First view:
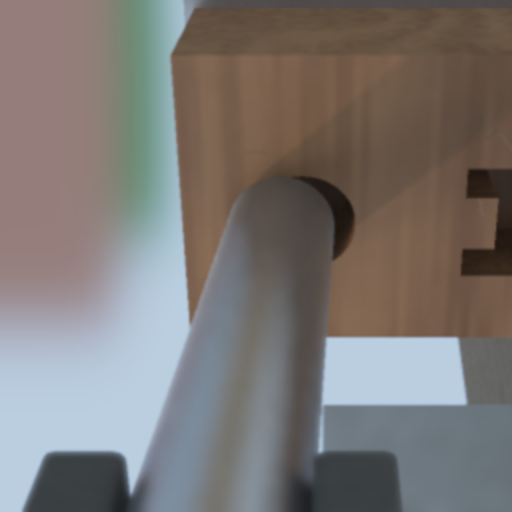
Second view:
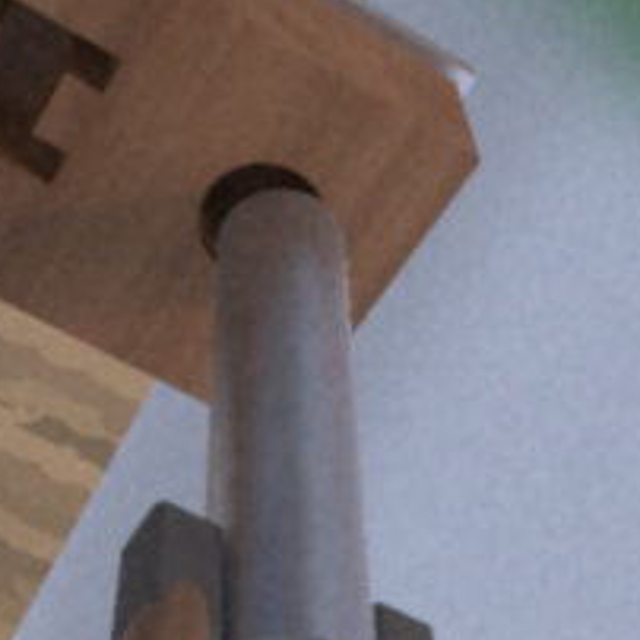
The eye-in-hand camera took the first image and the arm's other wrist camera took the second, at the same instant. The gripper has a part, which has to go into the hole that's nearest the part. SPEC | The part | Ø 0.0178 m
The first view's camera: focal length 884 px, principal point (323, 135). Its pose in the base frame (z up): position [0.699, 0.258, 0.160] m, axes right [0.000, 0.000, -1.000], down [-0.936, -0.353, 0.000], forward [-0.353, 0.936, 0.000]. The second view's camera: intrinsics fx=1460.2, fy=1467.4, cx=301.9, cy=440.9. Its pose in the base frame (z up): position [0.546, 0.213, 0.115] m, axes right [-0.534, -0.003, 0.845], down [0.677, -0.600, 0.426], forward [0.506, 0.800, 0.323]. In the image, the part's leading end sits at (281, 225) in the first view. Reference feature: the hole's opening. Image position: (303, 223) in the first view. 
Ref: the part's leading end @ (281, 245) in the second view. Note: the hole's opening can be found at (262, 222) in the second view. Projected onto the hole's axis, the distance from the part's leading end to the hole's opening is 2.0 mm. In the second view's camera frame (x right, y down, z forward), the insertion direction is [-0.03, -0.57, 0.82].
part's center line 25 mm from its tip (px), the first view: (266, 298)
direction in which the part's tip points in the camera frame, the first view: [0.04, -0.32, 0.95]
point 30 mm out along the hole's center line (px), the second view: (263, 332)
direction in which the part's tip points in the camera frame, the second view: [-0.02, -0.64, 0.77]
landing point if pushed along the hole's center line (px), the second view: (280, 239)
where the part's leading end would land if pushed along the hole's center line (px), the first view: (282, 219)
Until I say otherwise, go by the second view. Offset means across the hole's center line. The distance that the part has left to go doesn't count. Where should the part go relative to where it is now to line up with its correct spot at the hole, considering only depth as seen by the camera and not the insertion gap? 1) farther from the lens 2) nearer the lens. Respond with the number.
2
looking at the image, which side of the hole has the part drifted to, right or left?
right
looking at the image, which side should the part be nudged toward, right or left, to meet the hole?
left
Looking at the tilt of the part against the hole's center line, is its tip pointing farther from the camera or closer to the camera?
closer
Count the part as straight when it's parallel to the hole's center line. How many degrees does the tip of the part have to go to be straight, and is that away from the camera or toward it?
5.1°, away from the camera
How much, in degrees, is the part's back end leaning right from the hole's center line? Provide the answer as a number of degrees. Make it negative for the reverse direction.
-0.4
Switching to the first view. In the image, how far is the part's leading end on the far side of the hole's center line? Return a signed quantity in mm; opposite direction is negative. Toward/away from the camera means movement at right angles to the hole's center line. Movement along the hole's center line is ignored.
-0.5
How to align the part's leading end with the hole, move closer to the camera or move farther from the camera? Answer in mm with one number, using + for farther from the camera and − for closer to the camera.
+0.5
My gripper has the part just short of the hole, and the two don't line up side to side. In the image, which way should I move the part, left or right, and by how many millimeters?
Right, 3.6 mm
